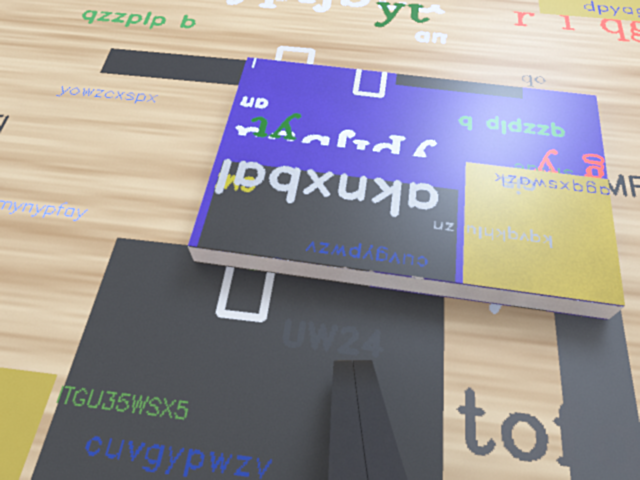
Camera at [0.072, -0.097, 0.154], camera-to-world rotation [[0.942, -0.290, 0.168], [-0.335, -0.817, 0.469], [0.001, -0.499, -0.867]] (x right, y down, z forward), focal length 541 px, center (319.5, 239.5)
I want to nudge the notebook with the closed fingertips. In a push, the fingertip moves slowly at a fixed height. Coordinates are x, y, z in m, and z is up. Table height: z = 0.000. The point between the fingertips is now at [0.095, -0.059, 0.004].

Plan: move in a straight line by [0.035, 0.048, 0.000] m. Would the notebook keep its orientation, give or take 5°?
Yes

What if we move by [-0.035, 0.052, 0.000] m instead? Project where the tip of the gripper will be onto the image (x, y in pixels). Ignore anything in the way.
[190, 252]
